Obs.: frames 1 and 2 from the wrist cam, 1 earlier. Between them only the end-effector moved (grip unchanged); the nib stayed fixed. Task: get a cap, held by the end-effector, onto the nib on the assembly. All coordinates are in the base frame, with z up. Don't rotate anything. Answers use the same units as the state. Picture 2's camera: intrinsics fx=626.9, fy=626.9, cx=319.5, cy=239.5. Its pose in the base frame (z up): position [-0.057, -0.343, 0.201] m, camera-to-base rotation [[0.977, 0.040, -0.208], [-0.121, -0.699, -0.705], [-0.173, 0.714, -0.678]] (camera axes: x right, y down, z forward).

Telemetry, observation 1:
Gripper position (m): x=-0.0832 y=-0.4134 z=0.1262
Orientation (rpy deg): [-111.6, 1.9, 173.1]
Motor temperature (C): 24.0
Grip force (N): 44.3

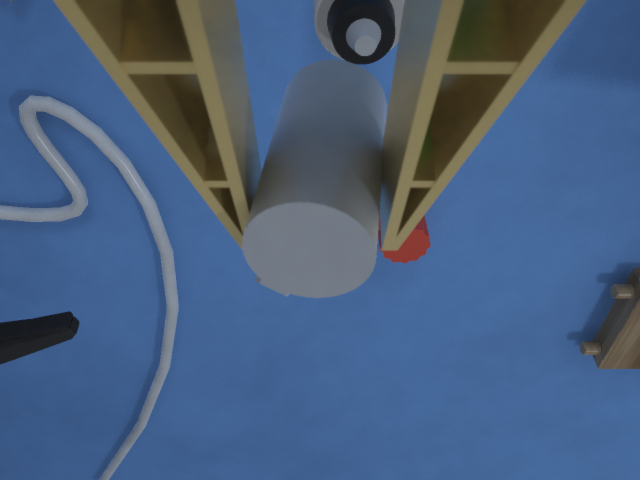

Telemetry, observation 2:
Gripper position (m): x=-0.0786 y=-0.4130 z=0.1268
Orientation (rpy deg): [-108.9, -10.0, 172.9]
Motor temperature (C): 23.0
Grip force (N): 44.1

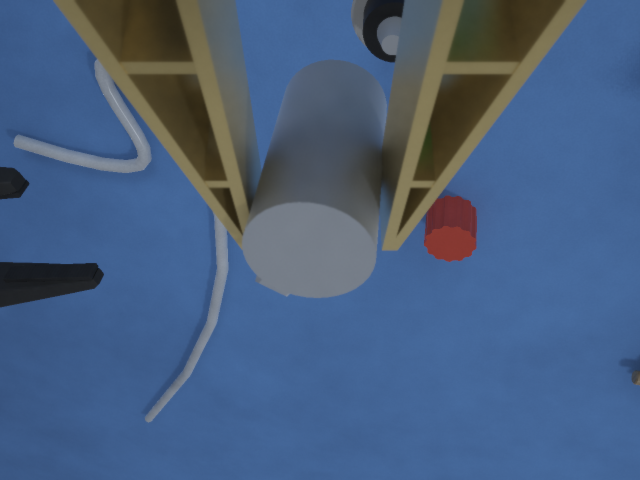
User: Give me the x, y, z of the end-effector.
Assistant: x=-0.0786 y=-0.4130 z=0.1268
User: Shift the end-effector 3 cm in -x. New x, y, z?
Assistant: x=-0.1086 y=-0.4130 z=0.1268
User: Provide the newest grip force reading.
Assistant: 44.1 N
